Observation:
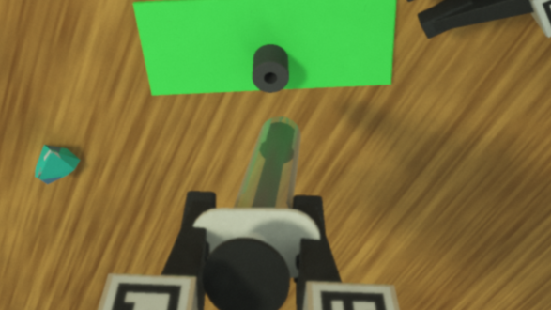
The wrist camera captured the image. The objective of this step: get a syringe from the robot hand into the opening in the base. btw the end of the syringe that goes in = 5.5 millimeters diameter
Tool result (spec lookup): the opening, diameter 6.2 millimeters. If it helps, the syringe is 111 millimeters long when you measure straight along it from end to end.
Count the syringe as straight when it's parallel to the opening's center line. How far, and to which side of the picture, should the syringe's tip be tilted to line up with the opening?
5° to the left
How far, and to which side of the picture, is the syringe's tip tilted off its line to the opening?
5° to the right
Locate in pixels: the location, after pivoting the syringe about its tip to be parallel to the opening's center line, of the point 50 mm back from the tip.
(286, 216)
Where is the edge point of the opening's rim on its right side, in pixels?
(277, 78)
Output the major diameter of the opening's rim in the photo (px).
14 px
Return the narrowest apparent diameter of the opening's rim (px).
11 px
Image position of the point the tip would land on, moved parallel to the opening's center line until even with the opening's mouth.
(282, 80)
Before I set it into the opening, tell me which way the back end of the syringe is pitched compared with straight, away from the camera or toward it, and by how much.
Toward the camera by 21°
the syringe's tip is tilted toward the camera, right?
no
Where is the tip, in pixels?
(283, 121)
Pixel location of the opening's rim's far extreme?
(270, 83)
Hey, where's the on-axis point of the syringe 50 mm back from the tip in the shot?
(272, 169)
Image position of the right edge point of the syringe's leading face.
(289, 121)
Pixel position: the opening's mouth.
(270, 78)
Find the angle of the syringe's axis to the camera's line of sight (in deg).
18°
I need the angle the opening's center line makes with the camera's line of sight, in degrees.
34°
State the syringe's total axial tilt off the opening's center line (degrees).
21°
